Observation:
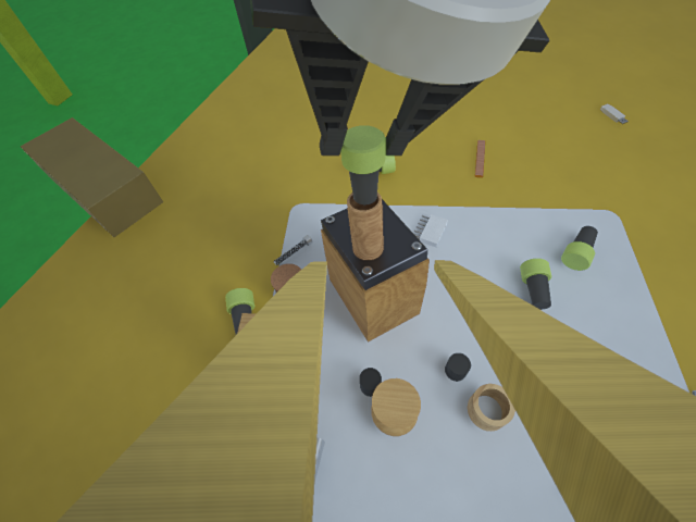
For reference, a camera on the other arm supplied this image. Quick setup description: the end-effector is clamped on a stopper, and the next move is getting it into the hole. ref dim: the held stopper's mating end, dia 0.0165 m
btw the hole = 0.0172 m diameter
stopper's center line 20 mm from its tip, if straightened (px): (363,169)
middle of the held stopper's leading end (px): (365,196)
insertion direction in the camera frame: [0.09, 0.61, 0.79]

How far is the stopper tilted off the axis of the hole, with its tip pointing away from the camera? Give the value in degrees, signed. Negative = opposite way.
0

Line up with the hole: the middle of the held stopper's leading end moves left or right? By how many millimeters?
0.8 mm left
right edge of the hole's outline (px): (378,198)
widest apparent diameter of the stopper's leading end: 24 px
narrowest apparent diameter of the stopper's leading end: 16 px
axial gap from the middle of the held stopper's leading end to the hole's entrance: 1.4 mm
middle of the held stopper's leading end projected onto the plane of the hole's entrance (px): (365,198)
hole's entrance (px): (364,199)
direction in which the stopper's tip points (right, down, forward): [0.07, 0.61, 0.79]
